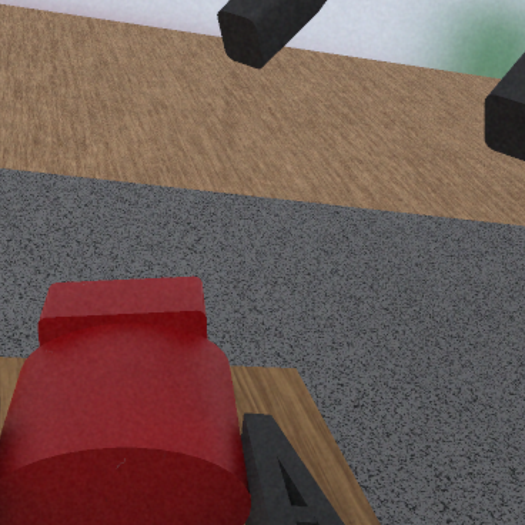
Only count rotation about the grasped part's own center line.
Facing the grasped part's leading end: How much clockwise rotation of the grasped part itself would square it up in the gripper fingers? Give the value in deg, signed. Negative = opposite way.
-7.2
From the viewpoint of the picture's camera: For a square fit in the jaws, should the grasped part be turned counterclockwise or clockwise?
clockwise
